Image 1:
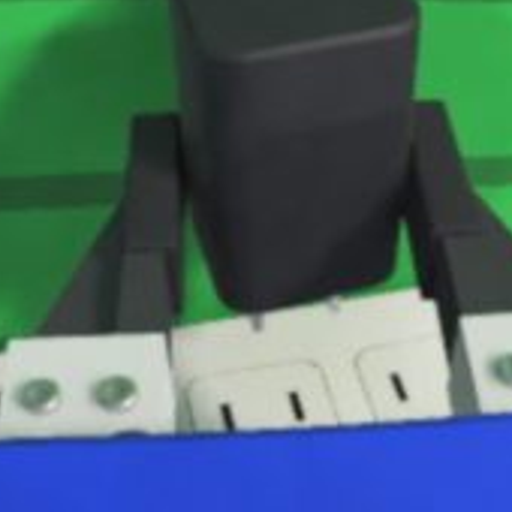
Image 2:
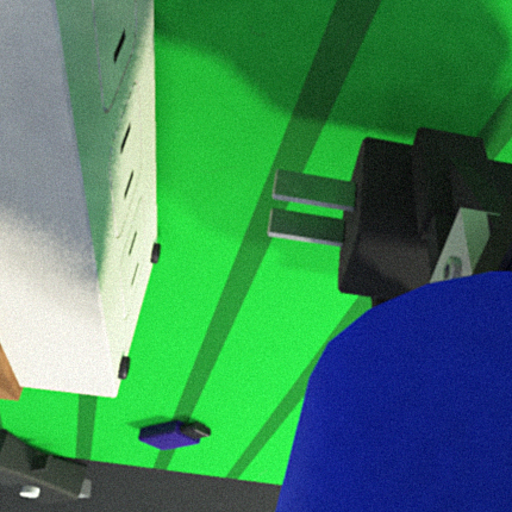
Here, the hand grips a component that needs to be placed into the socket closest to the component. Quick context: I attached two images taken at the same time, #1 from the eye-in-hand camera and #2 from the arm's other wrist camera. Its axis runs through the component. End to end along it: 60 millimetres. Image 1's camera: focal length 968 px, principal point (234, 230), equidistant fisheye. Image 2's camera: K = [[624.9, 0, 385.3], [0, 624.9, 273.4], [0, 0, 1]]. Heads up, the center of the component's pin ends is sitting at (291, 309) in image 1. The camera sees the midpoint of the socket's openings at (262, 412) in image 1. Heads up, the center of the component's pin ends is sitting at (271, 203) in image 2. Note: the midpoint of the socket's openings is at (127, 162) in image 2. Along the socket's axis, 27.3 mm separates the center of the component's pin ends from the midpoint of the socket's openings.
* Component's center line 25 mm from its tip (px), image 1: (291, 195)
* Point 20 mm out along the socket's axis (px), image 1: (266, 343)
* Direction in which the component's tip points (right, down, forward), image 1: [0.05, 0.70, 0.71]
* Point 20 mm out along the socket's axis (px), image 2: (236, 184)
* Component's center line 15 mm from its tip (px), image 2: (344, 215)
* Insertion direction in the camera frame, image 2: [-0.96, -0.17, -0.23]
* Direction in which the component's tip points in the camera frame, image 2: [-0.97, -0.14, -0.18]
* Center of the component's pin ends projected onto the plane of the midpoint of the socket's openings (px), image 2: (128, 175)
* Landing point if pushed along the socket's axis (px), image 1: (283, 407)
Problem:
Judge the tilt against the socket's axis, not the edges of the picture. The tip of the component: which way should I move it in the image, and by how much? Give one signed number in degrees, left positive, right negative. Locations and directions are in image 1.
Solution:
3°
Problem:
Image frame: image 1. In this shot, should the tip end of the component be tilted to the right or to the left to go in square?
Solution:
It should be tilted to the left.
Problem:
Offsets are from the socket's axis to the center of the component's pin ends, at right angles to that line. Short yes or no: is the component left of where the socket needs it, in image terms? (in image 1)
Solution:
No
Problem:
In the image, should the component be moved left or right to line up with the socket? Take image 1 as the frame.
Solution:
Left
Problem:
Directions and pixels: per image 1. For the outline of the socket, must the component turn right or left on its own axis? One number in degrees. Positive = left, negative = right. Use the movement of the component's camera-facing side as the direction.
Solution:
3
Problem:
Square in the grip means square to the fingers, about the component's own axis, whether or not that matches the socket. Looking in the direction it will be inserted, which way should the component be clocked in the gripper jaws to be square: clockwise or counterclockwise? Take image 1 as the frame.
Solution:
Clockwise
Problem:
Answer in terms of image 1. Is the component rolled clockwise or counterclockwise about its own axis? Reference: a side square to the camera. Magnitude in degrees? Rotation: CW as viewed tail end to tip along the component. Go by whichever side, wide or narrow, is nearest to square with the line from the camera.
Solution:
17° counterclockwise
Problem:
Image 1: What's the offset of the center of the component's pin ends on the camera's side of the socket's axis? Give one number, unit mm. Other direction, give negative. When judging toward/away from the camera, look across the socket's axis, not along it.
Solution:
-1
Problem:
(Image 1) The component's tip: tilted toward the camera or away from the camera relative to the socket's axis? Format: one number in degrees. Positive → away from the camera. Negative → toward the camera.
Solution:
1
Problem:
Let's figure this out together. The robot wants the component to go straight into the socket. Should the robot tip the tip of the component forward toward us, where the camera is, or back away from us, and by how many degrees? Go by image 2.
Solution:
Forward toward us, 2 degrees.
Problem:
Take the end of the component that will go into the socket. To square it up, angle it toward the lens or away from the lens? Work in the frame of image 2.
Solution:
Toward the lens
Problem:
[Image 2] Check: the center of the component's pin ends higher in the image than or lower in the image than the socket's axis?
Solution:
Lower
